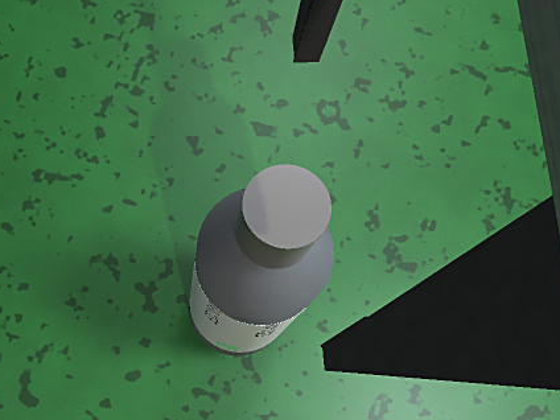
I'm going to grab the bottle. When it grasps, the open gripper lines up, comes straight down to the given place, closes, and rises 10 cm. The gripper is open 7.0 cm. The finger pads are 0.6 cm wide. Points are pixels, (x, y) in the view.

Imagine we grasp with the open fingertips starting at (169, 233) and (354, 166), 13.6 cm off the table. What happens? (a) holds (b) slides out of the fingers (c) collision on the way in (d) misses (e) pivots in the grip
b
